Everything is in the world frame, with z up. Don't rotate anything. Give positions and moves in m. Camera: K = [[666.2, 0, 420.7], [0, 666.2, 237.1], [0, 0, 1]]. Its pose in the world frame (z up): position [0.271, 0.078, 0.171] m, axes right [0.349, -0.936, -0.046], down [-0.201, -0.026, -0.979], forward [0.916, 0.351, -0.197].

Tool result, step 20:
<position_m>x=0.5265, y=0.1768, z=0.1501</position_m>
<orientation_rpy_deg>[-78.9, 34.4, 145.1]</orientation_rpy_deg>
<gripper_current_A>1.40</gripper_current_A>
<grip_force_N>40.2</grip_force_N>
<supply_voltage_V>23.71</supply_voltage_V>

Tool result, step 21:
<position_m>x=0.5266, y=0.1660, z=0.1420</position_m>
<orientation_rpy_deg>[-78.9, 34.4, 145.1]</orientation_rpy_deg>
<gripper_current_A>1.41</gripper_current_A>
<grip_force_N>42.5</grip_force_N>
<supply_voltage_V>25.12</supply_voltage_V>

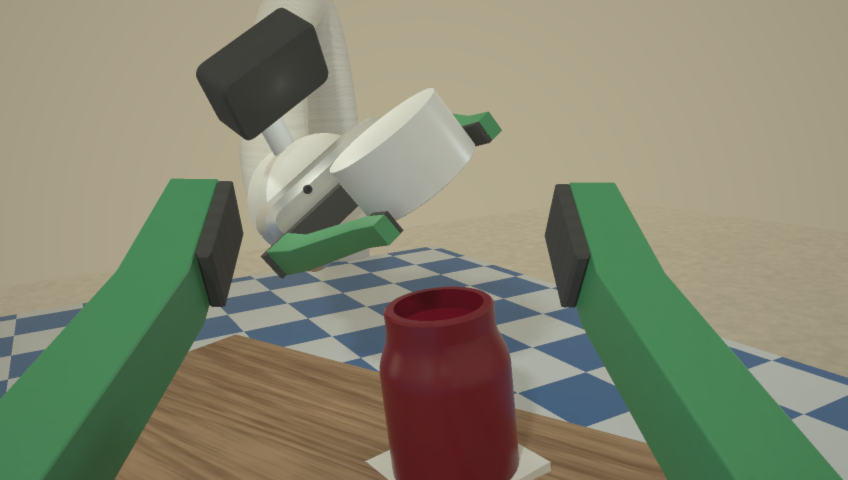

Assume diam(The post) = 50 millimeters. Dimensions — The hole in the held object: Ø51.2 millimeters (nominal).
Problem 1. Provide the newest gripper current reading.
1.41 A
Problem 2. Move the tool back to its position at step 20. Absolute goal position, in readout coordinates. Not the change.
x=0.5265, y=0.1768, z=0.1501
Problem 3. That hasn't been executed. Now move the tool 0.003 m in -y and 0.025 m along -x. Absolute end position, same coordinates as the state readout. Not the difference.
x=0.5016, y=0.1630, z=0.1420
